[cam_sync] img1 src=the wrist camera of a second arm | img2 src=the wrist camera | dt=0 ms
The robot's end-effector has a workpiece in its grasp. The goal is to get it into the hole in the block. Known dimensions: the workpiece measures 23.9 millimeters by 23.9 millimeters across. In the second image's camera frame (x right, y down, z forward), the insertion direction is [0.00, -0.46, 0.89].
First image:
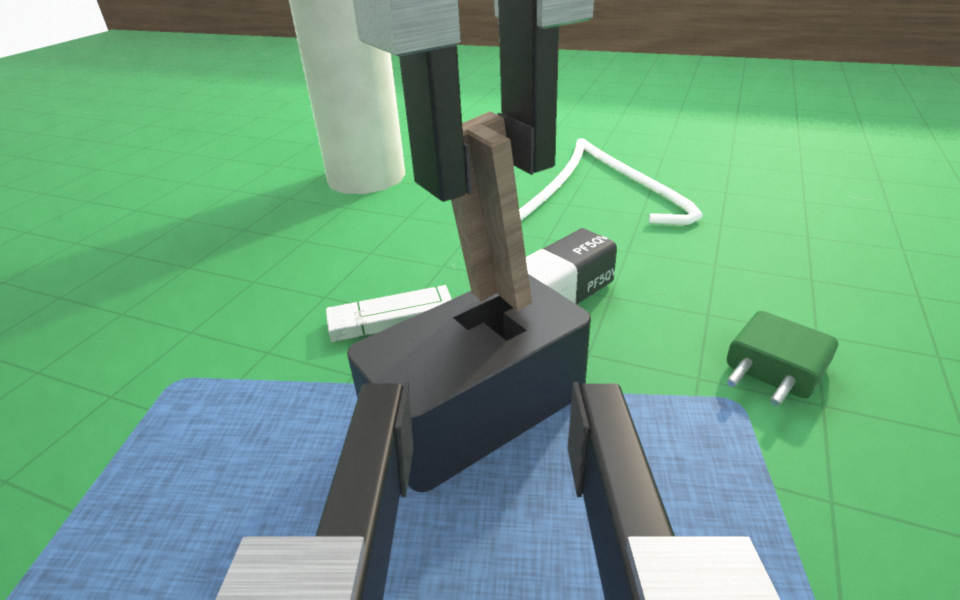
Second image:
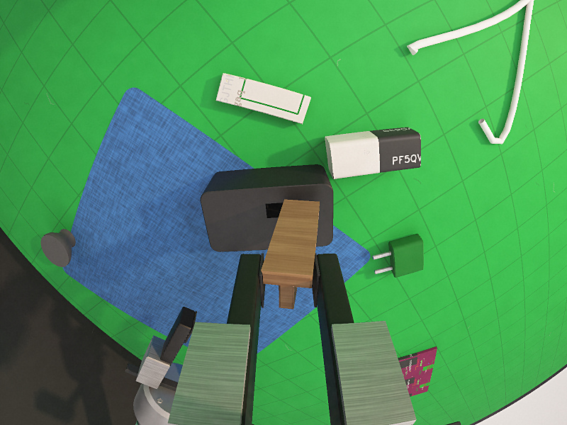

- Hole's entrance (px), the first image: (496, 320)
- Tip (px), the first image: (509, 295)
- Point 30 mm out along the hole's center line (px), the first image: (494, 260)
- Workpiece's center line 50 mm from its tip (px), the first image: (492, 196)
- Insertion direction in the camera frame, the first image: [0.05, 0.81, 0.58]
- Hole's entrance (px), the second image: (286, 219)
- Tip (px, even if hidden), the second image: (301, 215)
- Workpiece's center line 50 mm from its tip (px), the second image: (293, 259)
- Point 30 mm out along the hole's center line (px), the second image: (286, 242)
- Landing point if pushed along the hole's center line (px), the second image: (301, 211)
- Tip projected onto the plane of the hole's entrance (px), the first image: (509, 304)
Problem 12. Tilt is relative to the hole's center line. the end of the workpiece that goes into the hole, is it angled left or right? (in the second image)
right
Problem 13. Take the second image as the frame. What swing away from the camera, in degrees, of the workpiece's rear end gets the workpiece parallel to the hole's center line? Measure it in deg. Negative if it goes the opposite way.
-1
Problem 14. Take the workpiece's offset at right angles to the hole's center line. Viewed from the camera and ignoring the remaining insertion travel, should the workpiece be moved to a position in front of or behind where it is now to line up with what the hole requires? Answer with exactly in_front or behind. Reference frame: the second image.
behind
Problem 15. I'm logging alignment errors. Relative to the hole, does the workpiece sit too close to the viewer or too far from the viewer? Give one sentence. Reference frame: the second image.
It sits too close to the viewer.
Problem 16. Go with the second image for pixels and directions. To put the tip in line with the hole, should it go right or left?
Left
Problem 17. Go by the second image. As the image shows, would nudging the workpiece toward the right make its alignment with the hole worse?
Yes
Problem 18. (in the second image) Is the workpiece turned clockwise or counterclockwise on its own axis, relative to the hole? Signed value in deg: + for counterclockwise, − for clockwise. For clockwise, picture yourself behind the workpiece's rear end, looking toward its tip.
-4
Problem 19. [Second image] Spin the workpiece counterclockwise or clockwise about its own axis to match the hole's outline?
Counterclockwise
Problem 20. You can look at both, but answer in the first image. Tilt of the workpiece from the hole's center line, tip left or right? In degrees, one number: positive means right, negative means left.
6
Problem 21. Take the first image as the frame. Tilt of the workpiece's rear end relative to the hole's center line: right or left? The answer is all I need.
Left
